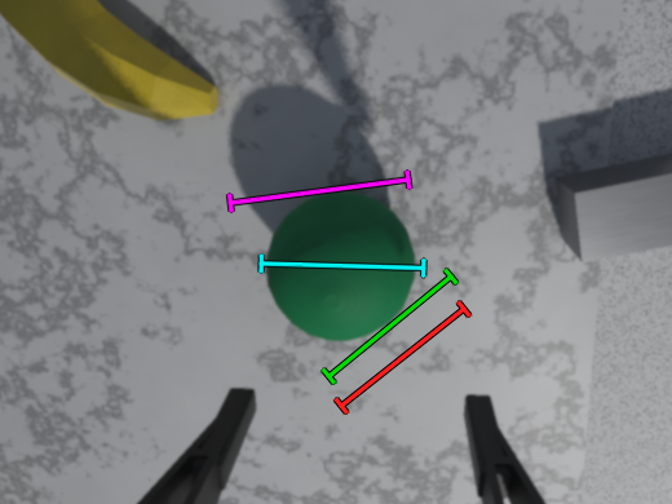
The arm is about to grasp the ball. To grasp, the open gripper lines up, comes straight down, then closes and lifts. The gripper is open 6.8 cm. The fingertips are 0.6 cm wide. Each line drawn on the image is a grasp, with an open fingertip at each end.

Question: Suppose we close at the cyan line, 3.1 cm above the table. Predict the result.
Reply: It's held firmly, and lifts cleanly.
